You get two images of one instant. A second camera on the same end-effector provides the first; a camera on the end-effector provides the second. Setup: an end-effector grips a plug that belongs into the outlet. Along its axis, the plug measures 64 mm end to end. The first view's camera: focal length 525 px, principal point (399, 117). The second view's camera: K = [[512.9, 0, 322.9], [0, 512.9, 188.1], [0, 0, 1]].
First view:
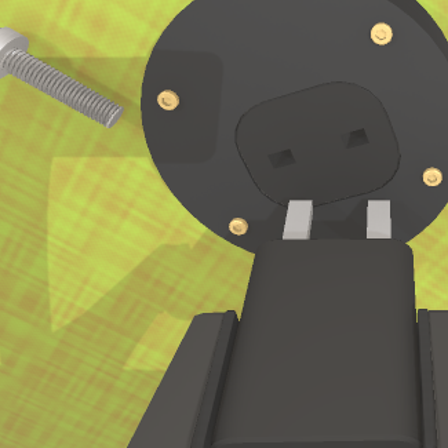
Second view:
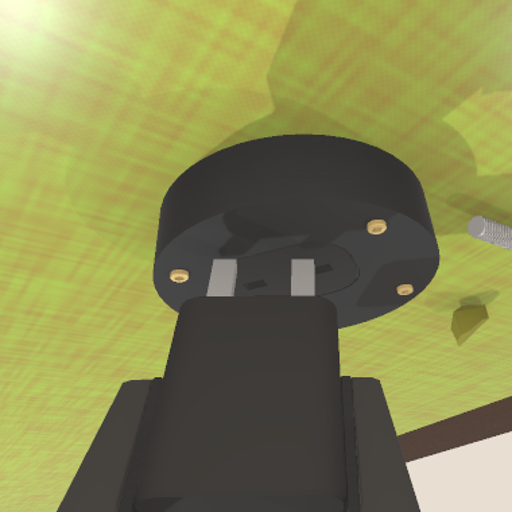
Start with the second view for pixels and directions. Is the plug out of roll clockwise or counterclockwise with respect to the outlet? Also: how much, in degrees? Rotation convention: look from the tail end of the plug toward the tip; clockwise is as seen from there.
19.7° clockwise

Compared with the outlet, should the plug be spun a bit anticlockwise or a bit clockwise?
anticlockwise

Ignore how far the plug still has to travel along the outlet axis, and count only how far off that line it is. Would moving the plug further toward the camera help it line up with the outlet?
No

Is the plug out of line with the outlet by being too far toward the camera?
Yes

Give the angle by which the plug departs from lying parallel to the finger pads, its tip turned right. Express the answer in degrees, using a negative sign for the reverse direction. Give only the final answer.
0.0

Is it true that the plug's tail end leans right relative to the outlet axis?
no

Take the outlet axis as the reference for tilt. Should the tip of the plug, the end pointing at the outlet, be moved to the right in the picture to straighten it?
No

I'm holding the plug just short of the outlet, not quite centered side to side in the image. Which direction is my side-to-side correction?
Rightward.

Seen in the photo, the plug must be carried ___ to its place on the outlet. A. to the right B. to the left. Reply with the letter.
A

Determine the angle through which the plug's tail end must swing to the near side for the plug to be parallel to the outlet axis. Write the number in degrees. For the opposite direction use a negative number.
-13.6

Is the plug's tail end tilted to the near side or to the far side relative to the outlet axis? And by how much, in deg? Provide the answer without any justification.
13.6° to the near side
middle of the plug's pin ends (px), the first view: (340, 204)
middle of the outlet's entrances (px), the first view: (317, 149)
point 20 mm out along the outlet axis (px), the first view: (302, 188)
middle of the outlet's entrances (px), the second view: (287, 277)
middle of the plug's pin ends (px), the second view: (264, 262)
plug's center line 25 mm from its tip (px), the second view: (257, 337)
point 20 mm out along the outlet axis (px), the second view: (291, 338)
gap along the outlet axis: 3.2 mm
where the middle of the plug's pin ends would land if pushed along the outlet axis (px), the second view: (264, 253)
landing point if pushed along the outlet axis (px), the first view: (342, 197)

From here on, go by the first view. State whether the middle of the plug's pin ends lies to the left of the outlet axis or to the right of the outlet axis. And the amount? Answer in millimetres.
10.8 mm right
